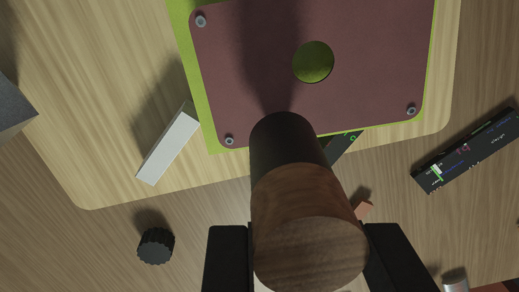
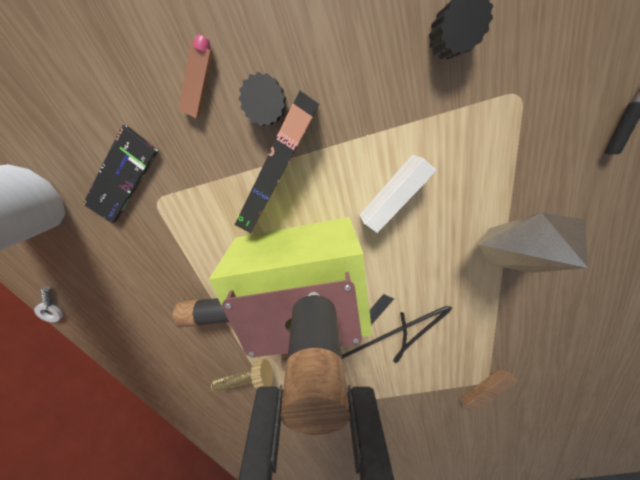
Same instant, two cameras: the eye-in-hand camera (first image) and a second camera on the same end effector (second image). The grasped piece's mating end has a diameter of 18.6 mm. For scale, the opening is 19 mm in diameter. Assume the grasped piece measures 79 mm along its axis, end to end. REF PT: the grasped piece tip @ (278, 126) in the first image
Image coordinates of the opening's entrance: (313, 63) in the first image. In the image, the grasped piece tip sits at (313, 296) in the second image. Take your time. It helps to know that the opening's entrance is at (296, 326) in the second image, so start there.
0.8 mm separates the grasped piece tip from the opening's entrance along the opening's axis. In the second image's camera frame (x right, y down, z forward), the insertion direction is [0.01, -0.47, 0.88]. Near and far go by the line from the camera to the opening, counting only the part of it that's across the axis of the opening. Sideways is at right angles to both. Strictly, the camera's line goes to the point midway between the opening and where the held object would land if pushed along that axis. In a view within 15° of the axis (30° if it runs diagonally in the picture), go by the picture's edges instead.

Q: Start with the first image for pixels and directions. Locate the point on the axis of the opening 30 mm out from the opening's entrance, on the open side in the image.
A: (330, 84)
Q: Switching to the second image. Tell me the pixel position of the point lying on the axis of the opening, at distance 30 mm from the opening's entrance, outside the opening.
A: (294, 359)
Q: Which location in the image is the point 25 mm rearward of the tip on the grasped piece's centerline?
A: (314, 322)
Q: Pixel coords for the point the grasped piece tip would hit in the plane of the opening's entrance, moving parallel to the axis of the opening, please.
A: (313, 295)
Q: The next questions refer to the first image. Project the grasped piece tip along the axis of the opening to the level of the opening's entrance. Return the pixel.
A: (278, 125)
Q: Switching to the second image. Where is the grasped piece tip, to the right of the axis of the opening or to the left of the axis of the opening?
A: right
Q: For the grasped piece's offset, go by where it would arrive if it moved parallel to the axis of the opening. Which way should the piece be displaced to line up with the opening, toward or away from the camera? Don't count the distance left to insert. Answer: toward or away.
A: away
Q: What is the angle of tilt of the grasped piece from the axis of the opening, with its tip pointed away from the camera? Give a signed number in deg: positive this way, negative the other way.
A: 0
